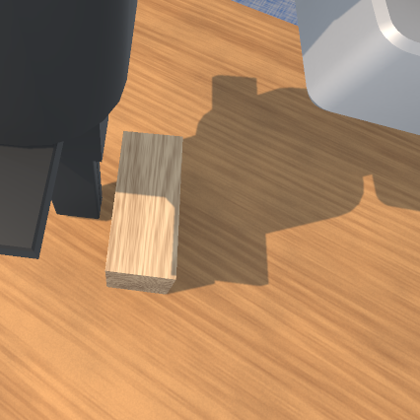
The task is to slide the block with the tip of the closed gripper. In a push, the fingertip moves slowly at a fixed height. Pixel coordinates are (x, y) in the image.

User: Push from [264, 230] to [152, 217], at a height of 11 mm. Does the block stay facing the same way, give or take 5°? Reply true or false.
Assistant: true
